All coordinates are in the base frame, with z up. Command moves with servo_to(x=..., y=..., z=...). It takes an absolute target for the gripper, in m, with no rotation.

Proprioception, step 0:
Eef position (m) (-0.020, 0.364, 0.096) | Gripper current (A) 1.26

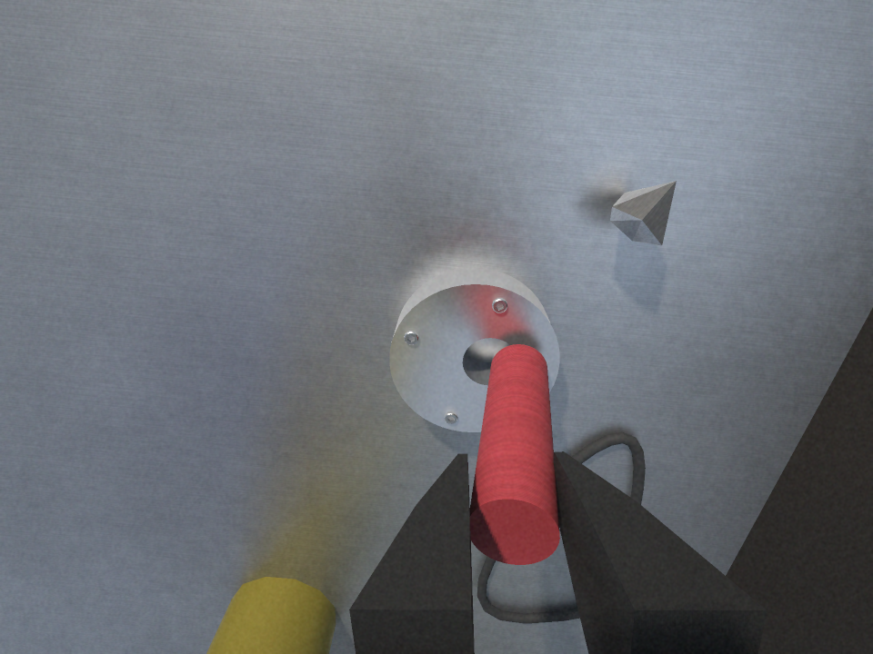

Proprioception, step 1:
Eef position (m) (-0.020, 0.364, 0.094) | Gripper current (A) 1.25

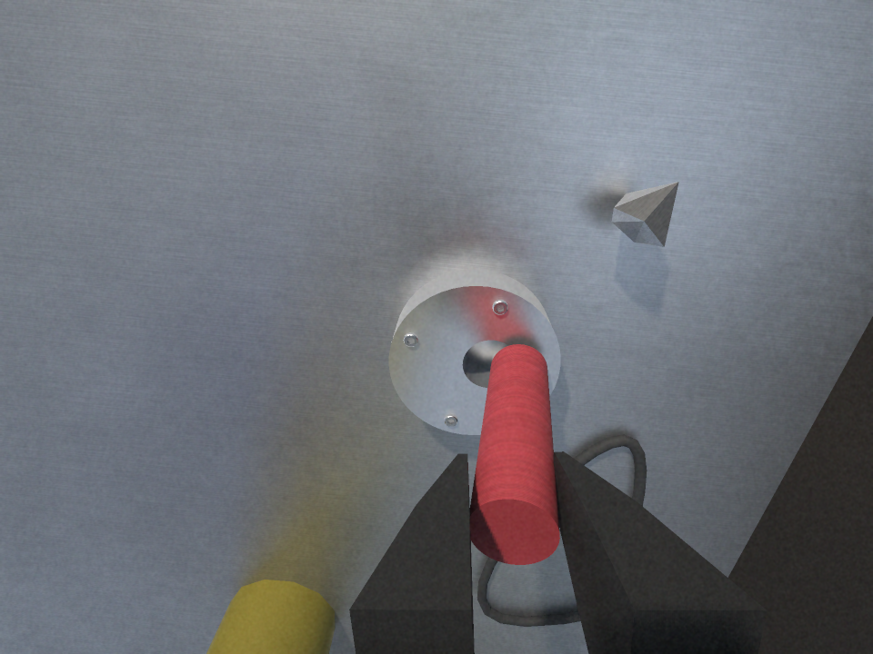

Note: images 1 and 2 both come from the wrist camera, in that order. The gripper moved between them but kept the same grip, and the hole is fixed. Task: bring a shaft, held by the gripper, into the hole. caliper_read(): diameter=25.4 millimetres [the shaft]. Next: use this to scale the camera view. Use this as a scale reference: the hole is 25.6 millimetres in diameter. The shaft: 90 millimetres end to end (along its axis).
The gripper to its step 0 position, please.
servo_to(x=-0.020, y=0.364, z=0.096)

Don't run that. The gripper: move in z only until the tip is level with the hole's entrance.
servo_to(x=-0.020, y=0.364, z=0.089)

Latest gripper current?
1.25 A

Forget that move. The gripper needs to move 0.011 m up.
servo_to(x=-0.020, y=0.364, z=0.105)
